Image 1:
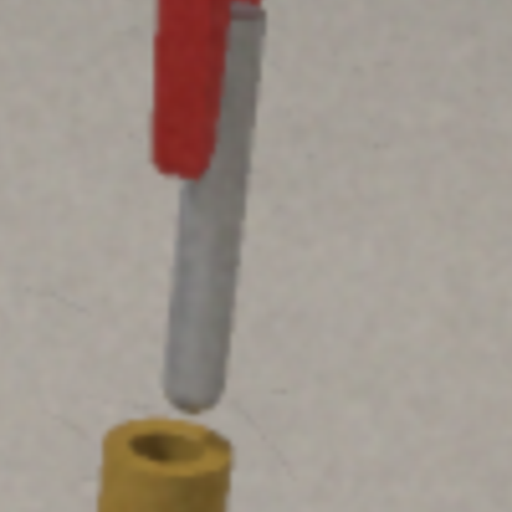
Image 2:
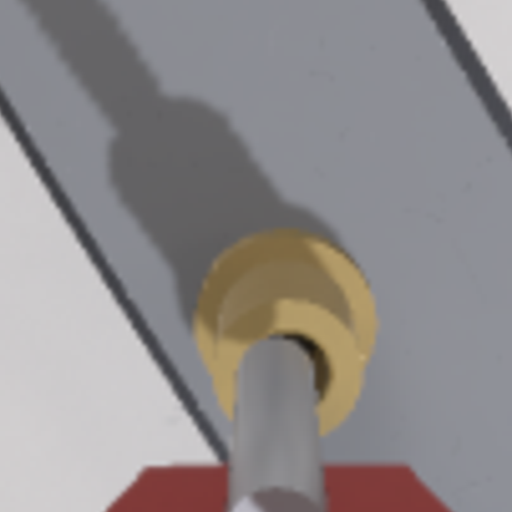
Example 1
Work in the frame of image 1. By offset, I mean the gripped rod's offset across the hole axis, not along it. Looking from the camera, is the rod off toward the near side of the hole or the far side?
Far side

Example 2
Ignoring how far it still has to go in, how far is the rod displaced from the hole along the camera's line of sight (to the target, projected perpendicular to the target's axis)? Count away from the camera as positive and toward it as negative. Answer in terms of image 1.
+0.6 mm

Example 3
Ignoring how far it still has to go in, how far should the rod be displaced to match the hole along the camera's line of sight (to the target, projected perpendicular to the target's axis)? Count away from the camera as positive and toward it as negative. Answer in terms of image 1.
-0.6 mm

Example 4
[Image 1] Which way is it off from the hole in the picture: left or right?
Right

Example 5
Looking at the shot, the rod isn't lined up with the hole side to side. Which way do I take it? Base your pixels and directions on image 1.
Left

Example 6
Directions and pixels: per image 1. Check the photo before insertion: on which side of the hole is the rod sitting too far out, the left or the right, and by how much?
The right, 1.6 mm
